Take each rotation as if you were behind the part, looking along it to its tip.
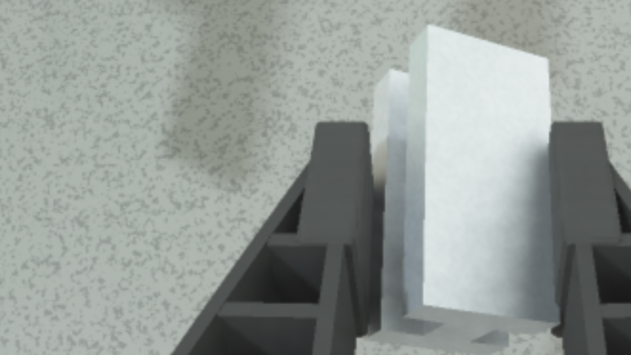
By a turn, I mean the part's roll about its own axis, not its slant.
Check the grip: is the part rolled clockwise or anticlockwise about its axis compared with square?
clockwise
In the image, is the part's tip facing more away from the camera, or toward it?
away
